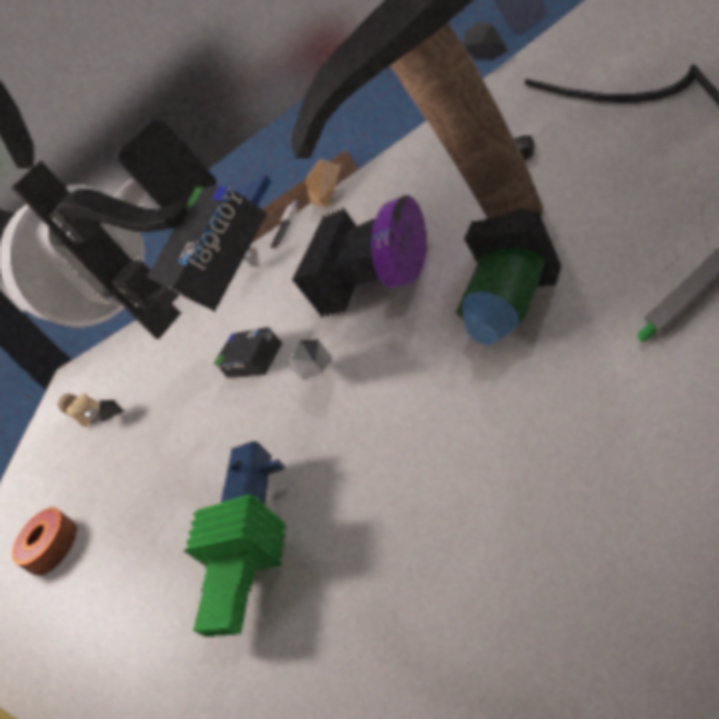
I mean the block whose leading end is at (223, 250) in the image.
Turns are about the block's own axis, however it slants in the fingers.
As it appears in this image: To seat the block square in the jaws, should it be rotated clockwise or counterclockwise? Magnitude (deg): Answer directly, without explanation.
17 deg clockwise
